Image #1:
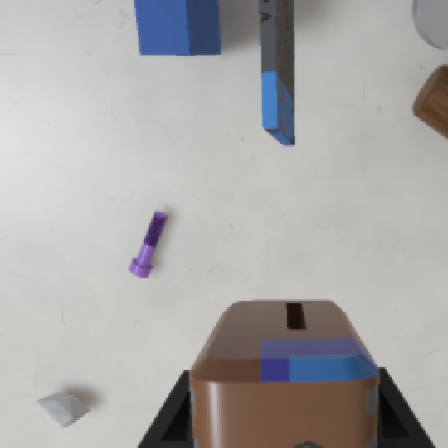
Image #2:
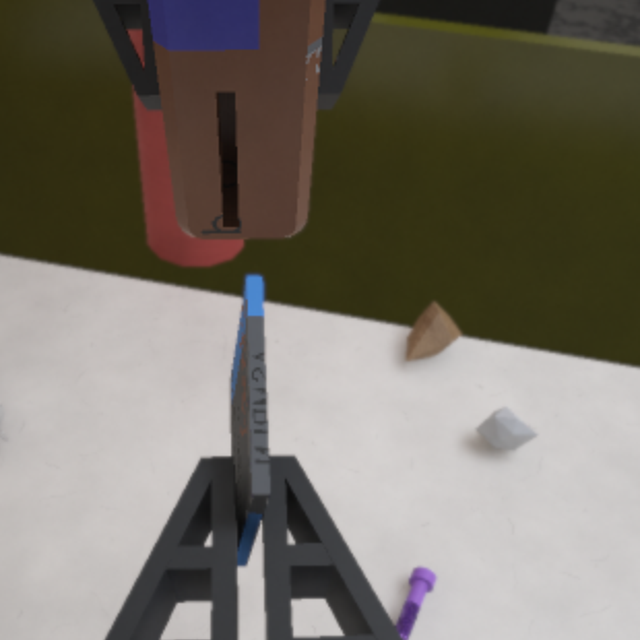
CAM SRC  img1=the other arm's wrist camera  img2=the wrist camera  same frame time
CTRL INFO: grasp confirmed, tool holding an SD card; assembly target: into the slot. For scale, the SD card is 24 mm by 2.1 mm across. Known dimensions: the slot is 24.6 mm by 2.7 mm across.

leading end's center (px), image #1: (280, 138)
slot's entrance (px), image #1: (295, 314)
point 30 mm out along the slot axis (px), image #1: (293, 106)
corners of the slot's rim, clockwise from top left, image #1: (286, 302), (301, 302), (306, 329), (287, 330)
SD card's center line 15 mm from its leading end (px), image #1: (278, 28)
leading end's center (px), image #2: (244, 332)
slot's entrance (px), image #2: (228, 165)
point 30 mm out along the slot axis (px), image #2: (230, 319)
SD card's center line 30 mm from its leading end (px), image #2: (248, 520)
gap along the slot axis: 27 mm
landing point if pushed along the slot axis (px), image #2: (241, 201)
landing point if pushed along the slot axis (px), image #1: (283, 307)
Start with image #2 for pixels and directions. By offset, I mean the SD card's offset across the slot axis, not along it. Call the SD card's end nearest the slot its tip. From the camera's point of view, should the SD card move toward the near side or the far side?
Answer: Toward the near side.
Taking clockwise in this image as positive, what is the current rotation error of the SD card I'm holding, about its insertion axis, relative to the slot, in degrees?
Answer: +7°
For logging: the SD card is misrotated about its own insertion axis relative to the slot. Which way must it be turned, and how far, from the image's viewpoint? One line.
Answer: counterclockwise 7 degrees
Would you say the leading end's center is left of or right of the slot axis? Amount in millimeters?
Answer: right, 2 mm
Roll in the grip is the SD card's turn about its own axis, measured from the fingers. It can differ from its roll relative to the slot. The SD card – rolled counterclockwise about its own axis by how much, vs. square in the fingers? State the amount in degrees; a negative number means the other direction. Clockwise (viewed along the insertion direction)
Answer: -7
